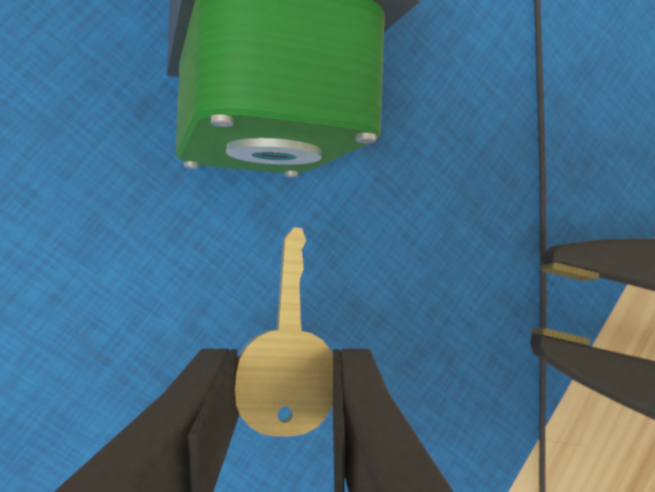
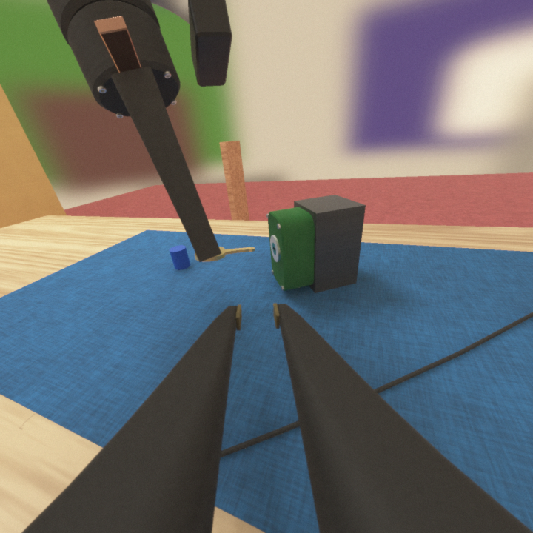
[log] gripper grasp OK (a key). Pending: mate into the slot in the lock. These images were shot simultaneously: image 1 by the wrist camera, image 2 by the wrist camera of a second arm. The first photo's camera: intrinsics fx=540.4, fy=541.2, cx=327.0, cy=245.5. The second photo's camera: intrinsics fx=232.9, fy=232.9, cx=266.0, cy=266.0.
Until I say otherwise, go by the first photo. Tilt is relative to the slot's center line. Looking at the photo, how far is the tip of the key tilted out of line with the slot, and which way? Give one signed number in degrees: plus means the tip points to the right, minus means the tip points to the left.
2°

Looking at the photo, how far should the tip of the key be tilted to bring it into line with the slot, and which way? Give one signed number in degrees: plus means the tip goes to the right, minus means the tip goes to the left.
-2°

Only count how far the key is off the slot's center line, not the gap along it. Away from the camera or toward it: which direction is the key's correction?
Away from the camera.

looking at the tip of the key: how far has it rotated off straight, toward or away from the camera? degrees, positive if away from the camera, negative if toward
+5°

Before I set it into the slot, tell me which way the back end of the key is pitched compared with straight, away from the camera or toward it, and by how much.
Toward the camera by 5°

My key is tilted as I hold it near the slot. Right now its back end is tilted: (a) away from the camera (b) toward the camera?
b

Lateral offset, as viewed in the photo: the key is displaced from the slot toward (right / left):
Right
